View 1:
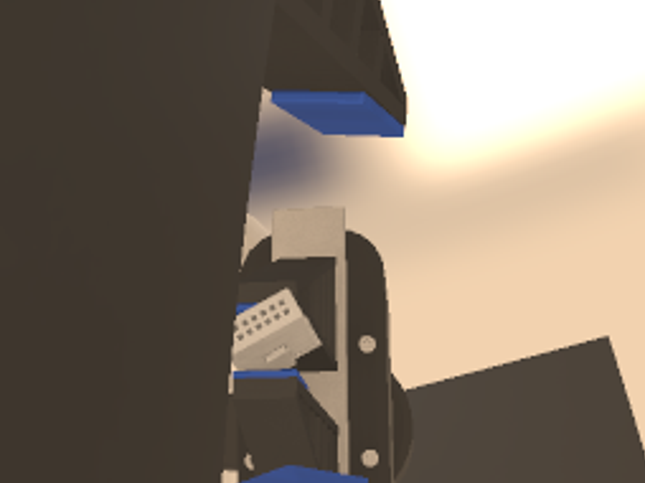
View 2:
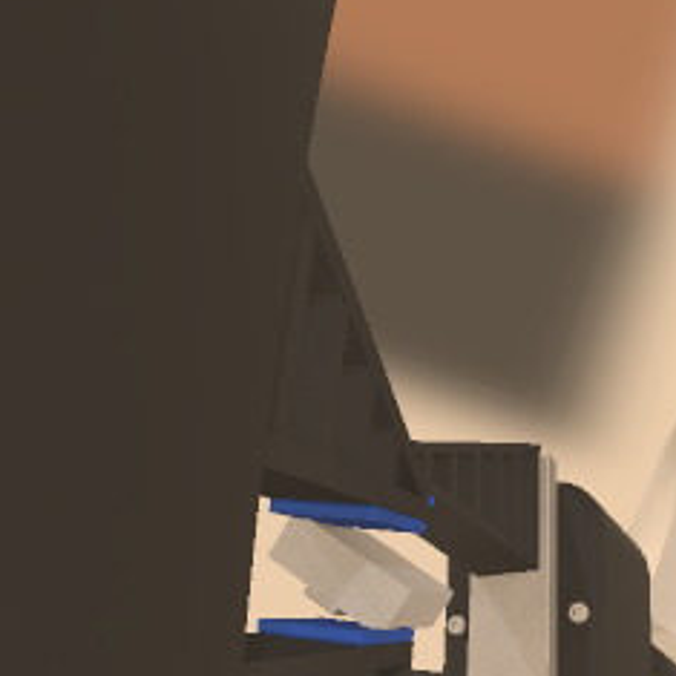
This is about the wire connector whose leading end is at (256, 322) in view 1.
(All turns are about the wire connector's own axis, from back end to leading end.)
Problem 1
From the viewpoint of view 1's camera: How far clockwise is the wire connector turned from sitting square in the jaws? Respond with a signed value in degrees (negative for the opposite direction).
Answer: -28
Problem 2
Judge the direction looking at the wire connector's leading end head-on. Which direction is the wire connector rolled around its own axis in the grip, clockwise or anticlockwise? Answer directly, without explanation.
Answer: anticlockwise
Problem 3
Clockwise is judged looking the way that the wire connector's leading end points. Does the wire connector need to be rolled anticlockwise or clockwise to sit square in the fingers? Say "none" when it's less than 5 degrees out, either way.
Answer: anticlockwise
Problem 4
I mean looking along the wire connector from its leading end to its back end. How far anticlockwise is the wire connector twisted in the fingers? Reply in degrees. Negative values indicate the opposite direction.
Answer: +28
